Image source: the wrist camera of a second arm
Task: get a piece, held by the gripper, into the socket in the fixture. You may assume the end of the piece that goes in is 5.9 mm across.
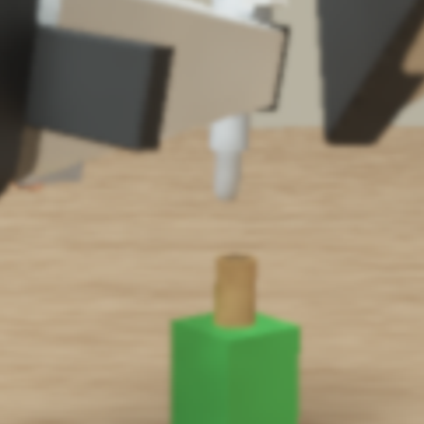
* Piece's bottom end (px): (226, 199)
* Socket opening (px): (235, 257)
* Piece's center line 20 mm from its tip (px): (231, 109)
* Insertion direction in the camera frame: [0.02, 0.98, 0.22]
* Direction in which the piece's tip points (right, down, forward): [-0.03, 0.99, 0.16]
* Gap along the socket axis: 11.7 mm
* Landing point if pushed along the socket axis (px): (225, 251)
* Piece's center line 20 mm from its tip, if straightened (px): (227, 110)
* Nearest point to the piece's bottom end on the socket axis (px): (236, 205)
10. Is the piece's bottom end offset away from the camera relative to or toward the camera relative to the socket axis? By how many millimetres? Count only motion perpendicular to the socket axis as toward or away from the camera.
Hard to tell from this view: somewhere between 1.0 mm toward and 14.0 mm away. I'd look again from closer, or from another side.
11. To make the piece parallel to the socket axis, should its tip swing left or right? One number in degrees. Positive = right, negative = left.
2
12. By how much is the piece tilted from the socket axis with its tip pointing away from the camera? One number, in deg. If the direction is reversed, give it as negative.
-4
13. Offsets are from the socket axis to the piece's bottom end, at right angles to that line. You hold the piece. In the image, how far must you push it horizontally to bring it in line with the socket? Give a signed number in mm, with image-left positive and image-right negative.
-2.3 mm
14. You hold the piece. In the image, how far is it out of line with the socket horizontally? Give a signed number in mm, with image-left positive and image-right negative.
+2.3 mm
